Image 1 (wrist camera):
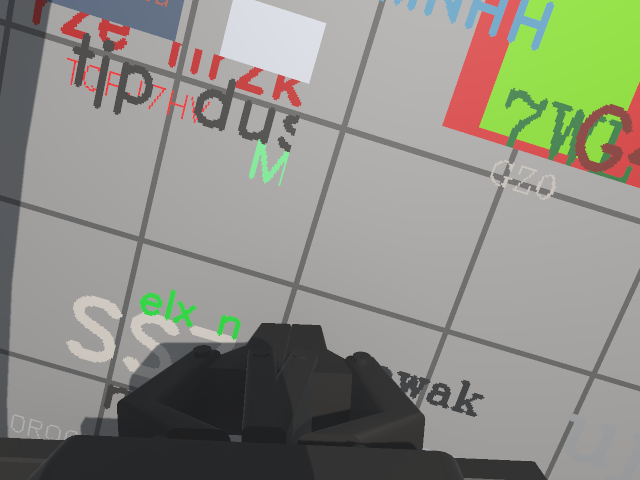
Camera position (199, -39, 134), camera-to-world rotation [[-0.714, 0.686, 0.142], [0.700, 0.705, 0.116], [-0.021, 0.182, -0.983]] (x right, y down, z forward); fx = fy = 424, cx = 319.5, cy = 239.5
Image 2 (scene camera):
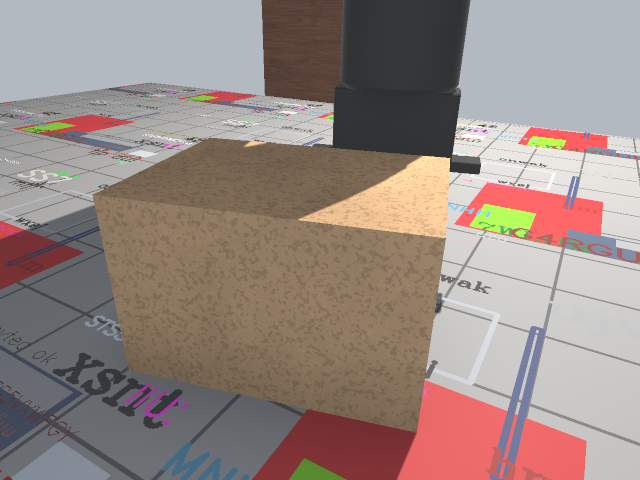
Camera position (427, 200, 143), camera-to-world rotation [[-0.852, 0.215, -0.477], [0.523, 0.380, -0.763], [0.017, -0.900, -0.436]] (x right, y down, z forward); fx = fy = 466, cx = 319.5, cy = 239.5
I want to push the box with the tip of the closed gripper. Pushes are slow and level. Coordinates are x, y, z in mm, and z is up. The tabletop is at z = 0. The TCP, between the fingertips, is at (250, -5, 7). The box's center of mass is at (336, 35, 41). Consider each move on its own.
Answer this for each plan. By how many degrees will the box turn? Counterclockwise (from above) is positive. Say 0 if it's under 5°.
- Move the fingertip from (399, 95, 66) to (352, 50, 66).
0
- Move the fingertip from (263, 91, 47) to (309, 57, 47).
0
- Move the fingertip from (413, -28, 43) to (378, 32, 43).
18
